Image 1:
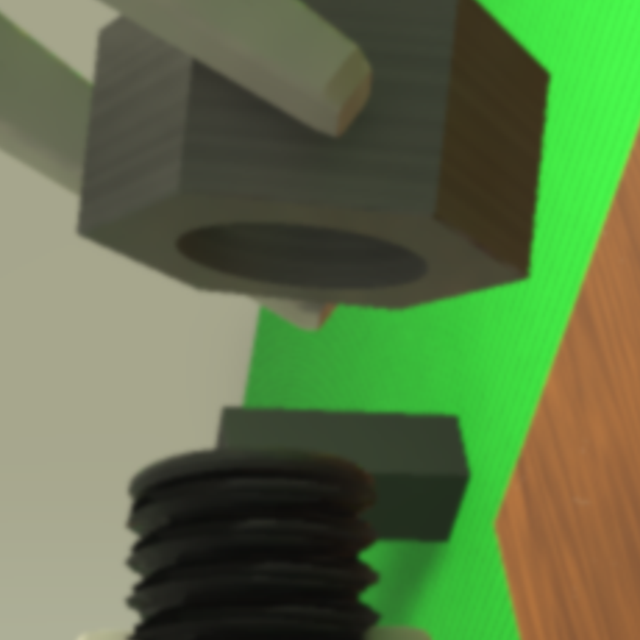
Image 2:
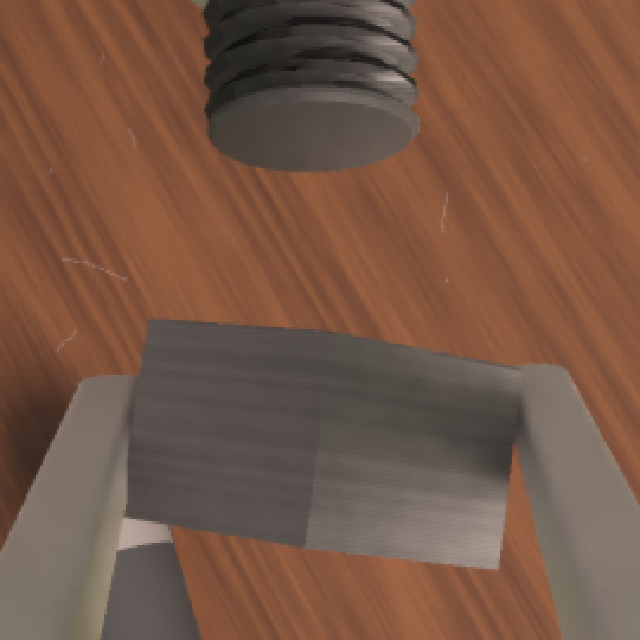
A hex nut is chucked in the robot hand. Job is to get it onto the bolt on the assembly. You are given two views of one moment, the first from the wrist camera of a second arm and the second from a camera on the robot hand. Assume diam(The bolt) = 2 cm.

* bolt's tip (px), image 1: [251, 479]
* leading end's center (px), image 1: [301, 258]
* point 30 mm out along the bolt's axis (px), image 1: [246, 124]
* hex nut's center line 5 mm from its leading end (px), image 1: [308, 197]
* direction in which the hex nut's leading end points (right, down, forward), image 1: [-0.11, 0.99, -0.02]
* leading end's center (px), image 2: [335, 352]
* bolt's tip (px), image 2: [312, 138]
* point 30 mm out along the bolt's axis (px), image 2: [320, 466]
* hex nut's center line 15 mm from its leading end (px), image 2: [312, 516]
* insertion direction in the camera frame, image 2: [-0.02, -0.98, 0.22]
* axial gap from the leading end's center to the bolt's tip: 19 mm
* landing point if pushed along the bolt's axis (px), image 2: [329, 154]
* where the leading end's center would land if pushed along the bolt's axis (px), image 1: [306, 484]

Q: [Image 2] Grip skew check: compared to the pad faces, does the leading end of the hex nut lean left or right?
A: right

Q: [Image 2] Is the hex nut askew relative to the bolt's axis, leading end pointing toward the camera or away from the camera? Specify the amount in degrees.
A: toward, 7.0 degrees

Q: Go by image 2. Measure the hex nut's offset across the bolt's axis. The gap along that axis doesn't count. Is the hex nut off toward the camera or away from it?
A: away

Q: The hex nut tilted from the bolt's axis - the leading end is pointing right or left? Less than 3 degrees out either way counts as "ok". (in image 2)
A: right

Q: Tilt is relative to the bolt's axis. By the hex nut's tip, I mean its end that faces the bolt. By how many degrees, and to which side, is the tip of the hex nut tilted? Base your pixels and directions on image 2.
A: 9.2° to the right

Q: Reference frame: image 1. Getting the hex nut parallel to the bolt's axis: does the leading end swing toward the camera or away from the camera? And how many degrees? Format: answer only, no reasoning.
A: toward, 9.2 degrees

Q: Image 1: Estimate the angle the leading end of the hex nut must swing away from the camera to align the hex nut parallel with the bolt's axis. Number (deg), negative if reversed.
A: -9.2
